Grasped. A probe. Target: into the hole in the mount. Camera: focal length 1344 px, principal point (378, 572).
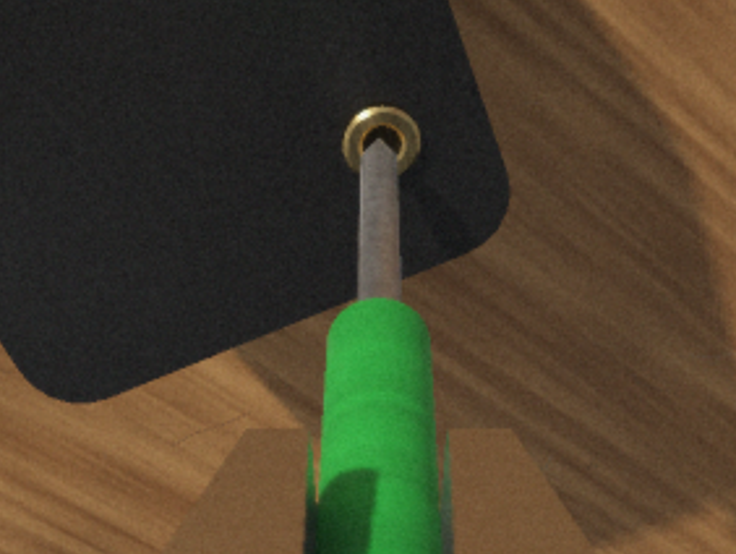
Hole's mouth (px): (382, 146)
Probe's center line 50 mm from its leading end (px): (378, 443)
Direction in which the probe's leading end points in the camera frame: [0.00, -0.64, 0.77]
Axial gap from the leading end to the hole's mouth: 1 mm
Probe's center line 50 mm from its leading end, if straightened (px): (460, 446)
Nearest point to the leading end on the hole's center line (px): (383, 150)
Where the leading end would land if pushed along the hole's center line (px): (378, 137)

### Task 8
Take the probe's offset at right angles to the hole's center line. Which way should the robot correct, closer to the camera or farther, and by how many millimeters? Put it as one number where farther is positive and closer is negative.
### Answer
+1 mm

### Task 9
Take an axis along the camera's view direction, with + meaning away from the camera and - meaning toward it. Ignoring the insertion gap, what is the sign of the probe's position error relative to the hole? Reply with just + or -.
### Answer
-

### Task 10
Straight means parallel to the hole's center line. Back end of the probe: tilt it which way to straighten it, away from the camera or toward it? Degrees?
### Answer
Away from the camera, 2°

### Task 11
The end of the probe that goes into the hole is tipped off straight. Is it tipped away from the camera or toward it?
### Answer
away

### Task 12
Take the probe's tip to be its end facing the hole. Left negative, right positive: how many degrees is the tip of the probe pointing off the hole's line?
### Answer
6°

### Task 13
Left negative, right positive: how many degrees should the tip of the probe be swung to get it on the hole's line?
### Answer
-6°

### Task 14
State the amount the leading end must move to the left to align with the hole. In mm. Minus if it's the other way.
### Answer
0

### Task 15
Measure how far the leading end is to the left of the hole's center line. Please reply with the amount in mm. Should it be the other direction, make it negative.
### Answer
0
